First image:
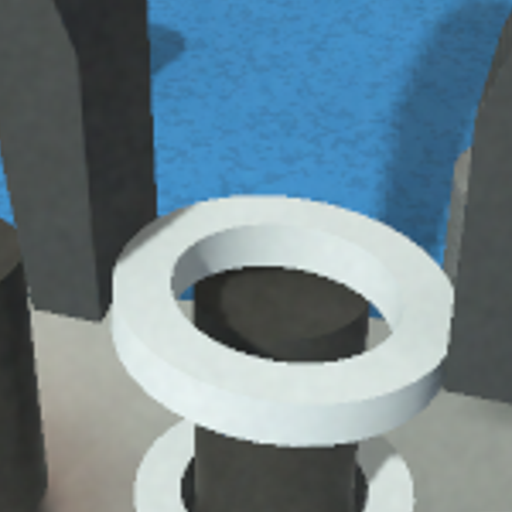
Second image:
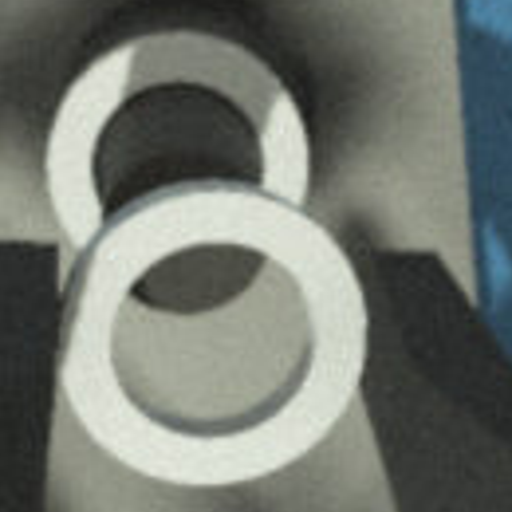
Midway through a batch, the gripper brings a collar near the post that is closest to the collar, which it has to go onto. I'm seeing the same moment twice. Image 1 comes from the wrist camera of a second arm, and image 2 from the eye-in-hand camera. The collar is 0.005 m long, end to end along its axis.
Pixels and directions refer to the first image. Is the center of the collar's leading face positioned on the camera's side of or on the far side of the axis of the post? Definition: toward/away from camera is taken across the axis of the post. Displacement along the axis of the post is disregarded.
camera's side
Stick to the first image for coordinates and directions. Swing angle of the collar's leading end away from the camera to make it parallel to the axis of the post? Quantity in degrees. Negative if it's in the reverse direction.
-1
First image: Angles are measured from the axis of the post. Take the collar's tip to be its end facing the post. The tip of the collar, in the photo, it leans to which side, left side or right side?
left
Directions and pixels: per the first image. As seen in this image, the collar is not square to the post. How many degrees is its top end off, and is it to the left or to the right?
5 degrees, to the right
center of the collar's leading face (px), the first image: [281, 331]
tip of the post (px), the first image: [281, 285]
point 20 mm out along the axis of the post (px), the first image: [288, 112]
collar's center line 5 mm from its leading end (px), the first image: [287, 290]
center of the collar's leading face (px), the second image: [207, 324]
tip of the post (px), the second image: [185, 234]
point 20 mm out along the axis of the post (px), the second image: [191, 295]
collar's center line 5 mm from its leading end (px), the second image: [213, 341]
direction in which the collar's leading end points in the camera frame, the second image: [-0.10, -0.24, 0.97]
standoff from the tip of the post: 1.6 mm
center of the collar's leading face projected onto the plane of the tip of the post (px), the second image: [206, 319]
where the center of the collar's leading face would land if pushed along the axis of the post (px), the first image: [281, 344]
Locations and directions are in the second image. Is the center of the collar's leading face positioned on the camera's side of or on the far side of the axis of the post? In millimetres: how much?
far side, 10.1 mm
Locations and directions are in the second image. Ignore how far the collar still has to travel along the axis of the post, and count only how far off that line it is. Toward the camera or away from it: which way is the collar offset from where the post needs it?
Away
